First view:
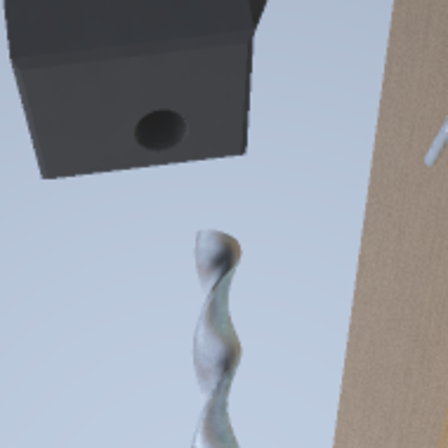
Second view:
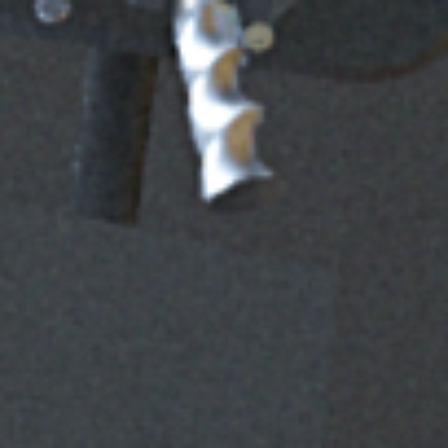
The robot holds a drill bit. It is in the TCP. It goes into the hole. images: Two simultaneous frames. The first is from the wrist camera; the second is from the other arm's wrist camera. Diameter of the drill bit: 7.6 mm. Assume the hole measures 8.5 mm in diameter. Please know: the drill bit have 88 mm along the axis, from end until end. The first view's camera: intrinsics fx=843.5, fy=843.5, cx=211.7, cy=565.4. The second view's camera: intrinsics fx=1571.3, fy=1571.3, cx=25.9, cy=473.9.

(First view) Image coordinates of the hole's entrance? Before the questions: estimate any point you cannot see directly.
(161, 131)
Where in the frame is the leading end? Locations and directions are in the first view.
(218, 239)
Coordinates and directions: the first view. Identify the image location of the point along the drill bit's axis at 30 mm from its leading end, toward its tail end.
(216, 397)
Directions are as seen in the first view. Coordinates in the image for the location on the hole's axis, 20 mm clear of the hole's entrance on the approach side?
(178, 234)
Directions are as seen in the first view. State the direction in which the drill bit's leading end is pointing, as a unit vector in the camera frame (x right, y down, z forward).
[0.01, -0.93, 0.36]
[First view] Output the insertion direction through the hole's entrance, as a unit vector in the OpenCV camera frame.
[-0.15, -0.95, 0.26]
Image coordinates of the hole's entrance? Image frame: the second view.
(142, 316)
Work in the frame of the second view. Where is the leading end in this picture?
(245, 194)
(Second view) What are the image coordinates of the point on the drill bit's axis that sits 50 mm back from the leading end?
(208, 30)
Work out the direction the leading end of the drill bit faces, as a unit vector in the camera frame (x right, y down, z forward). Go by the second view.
[-0.03, 0.55, -0.84]
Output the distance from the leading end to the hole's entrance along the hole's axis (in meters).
0.0195 m
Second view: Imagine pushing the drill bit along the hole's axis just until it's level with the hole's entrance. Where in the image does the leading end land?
(223, 300)
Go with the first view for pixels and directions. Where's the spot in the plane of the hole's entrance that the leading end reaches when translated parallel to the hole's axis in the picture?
(200, 140)
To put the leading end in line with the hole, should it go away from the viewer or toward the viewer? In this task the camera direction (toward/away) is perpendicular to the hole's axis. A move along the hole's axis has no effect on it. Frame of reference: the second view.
away
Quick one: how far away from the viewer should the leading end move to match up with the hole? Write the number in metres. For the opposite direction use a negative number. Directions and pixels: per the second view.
0.0033
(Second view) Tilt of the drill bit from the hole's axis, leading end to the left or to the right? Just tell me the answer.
right
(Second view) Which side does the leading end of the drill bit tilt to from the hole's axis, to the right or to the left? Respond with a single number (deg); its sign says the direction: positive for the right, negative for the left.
9
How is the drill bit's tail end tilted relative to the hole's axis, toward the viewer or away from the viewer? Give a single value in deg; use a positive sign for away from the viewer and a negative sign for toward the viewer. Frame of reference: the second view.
6
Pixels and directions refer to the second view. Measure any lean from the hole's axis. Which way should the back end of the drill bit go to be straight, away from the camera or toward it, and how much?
Toward the camera, 6 degrees.
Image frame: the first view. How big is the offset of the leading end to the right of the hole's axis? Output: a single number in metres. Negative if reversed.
0.0061
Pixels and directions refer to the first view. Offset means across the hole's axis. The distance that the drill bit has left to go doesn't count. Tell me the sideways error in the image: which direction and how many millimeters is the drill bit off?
Right, 6.1 mm
